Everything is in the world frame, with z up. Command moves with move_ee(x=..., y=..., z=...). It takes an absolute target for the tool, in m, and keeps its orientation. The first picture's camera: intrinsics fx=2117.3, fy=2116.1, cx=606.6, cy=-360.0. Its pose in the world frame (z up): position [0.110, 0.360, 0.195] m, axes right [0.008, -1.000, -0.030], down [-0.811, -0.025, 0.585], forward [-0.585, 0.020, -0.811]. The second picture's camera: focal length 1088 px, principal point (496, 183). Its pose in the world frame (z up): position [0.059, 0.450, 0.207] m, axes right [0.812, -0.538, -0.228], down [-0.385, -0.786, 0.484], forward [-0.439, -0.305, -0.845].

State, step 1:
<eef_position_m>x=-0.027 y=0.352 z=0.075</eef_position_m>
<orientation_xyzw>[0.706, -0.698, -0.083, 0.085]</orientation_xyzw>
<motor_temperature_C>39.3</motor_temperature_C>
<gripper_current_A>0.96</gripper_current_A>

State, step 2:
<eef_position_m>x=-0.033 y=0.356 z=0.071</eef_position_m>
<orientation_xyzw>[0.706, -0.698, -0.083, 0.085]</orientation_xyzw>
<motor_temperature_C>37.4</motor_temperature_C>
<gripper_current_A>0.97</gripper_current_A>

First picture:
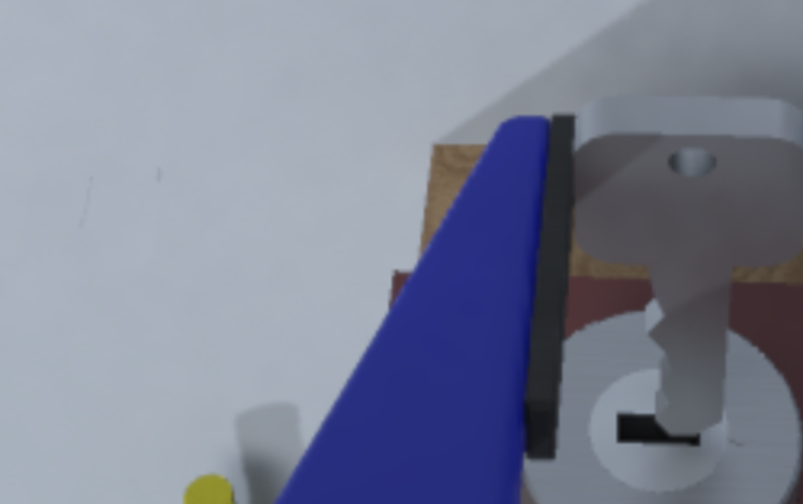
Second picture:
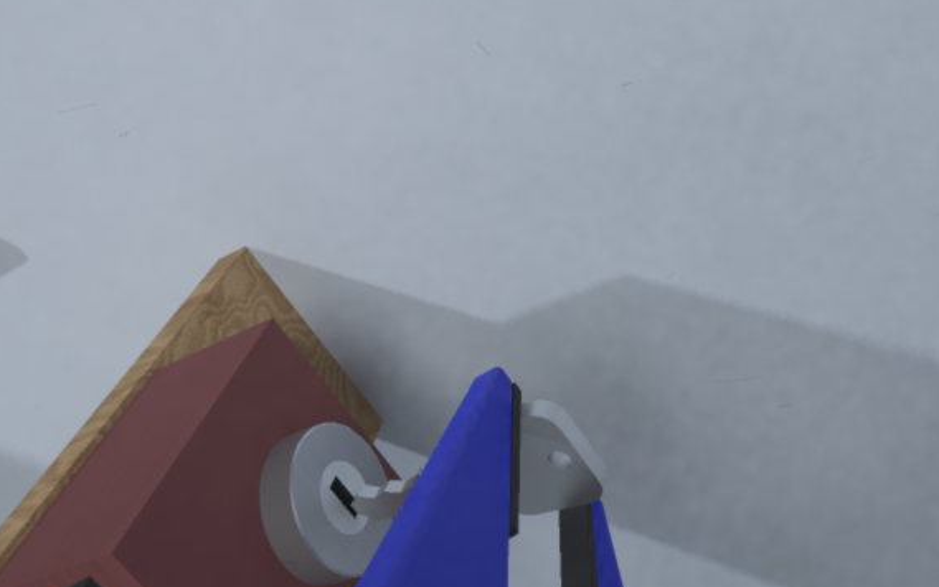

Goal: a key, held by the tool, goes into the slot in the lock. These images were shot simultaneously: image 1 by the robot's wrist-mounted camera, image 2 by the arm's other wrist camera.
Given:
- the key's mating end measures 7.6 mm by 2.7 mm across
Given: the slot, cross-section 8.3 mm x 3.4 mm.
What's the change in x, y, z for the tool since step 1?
x=-0.006 y=0.004 z=-0.004
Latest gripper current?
0.97 A
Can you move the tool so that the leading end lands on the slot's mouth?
move_ee(x=-0.034, y=0.358, z=0.071)
